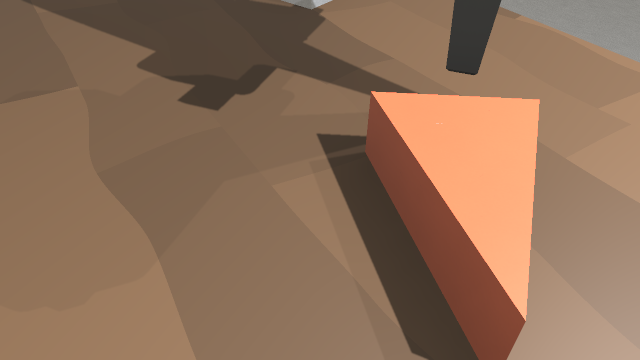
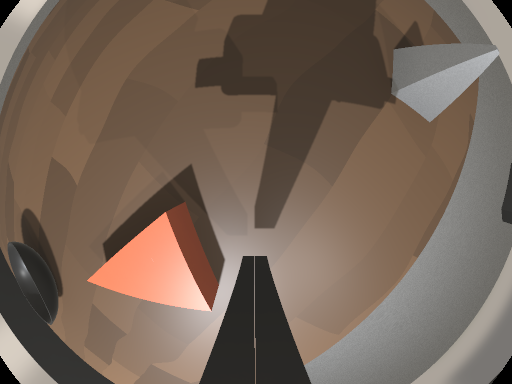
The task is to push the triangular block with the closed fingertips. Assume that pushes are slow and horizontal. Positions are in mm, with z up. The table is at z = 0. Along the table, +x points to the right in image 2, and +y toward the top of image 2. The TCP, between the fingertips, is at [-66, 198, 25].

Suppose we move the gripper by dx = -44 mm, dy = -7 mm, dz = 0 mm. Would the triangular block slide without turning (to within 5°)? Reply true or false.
true

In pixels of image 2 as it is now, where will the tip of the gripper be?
[181, 271]
